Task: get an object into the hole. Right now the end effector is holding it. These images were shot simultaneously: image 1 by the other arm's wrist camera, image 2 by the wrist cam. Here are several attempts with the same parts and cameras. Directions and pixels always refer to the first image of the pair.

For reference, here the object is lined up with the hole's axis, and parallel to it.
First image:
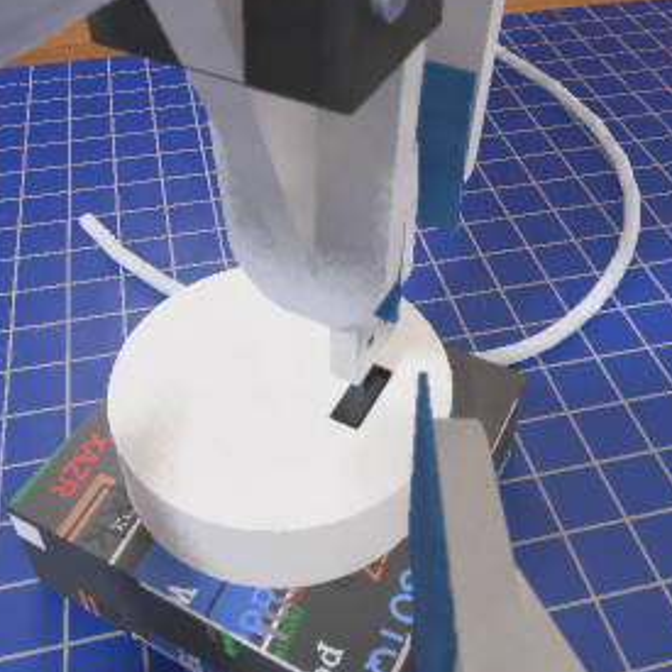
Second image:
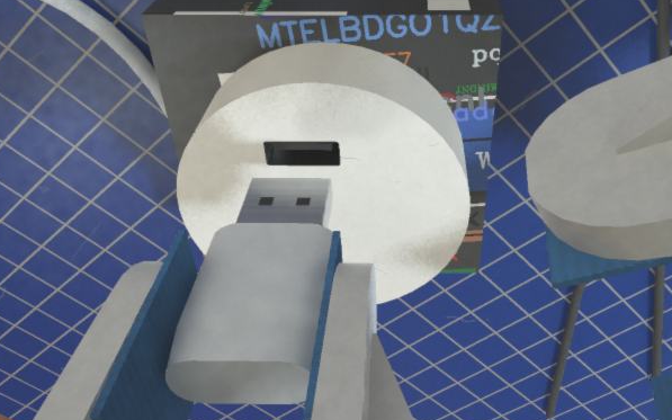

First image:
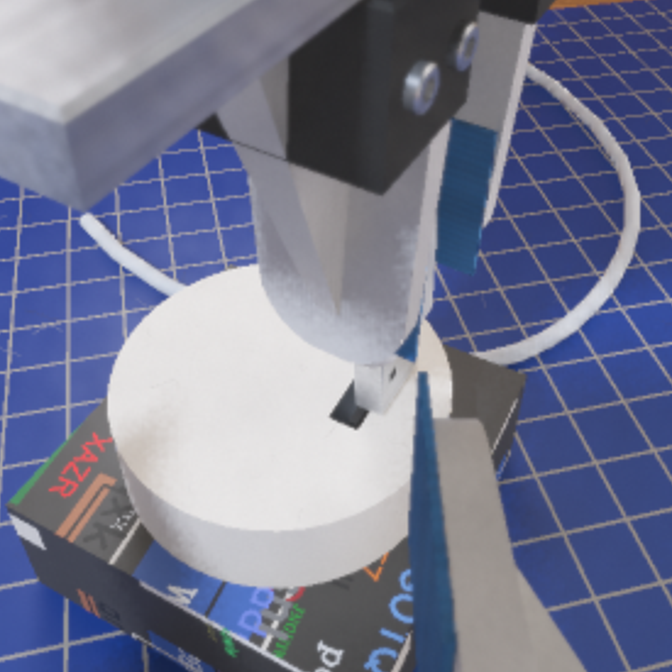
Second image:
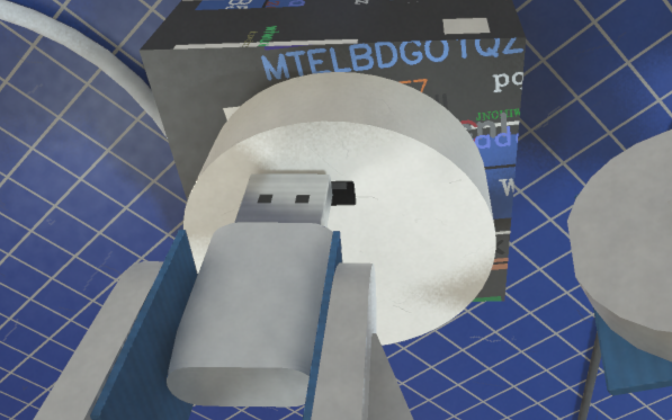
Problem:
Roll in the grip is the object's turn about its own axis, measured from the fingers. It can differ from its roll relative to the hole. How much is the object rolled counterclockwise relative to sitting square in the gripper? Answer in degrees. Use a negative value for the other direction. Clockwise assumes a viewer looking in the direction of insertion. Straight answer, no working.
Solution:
0
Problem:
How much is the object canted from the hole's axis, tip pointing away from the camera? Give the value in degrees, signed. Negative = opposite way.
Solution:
-1
